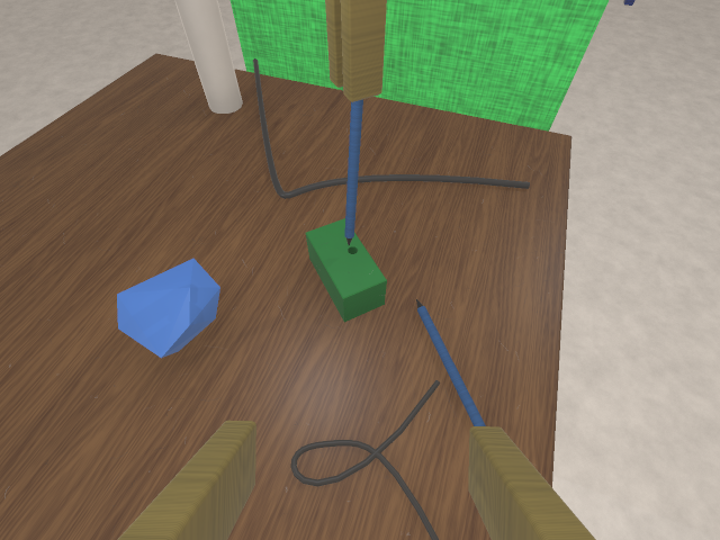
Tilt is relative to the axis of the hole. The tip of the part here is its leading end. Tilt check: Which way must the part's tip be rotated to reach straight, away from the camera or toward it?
The tip must be rotated 13° away from the camera.
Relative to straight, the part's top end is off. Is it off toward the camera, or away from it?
away
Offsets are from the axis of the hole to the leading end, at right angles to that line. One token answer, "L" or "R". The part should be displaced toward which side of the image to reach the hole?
R
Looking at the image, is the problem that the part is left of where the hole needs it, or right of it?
It's left of it.
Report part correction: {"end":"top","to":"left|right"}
{"end":"top","to":"left"}
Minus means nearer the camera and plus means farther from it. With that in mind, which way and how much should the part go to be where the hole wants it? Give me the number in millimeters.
+1.9 mm
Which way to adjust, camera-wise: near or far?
Far.
